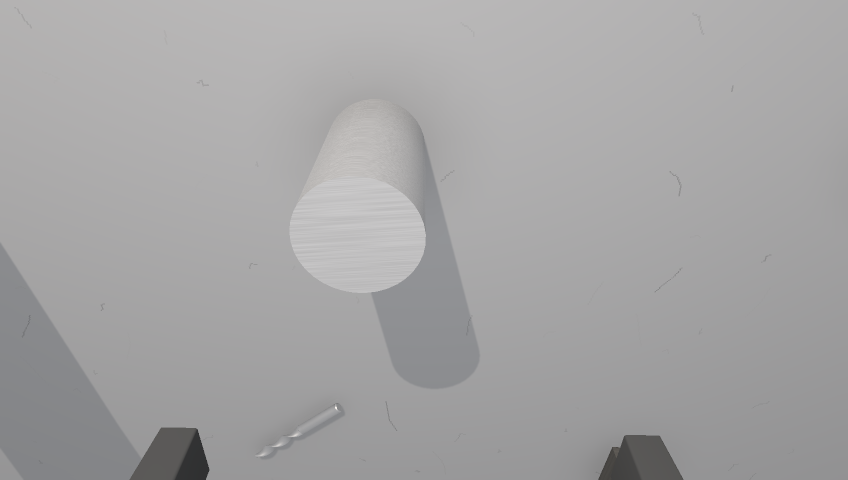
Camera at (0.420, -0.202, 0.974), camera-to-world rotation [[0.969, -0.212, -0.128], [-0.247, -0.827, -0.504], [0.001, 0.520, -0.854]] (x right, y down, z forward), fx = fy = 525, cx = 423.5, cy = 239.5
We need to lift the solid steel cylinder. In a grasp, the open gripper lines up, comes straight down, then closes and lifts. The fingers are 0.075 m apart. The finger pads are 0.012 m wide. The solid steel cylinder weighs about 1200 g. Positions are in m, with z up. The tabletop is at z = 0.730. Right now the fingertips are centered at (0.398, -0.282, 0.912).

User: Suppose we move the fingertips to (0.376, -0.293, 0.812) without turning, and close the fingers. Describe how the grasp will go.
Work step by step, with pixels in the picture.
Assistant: Open fingertips: (260, 237) and (469, 242)
Their height above the table: 0.082 m
Way in: clear.
The fingers overlap it by 0.005 m from their tips.
Width at the pads: 0.047 m
Once gripped, the pads press on it head-on.
Weight: about 1200 g
Center of mass: (368, 185), 0.004 m horizontally from the middle of where it's gripped
The pads can hold that.
Answer: It's held firmly, and lifts cleanly.

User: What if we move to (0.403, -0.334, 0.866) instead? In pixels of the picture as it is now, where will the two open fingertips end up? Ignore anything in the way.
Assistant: (350, 422) and (595, 426)

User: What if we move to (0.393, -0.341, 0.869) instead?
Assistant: (327, 450) and (570, 454)

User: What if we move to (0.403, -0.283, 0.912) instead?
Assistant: (235, 450) and (648, 456)

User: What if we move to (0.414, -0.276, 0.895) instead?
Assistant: (296, 342) and (671, 349)
